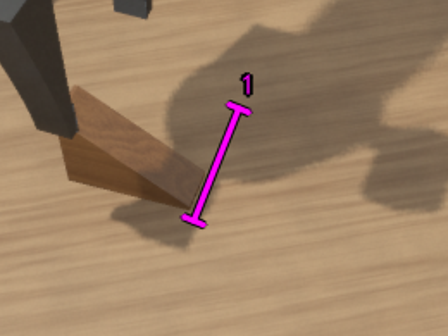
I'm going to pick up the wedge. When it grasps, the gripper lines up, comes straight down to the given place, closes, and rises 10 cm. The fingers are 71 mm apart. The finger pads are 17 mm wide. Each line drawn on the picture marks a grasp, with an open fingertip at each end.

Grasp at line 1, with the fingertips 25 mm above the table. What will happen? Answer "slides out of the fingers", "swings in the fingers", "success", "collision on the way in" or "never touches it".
never touches it
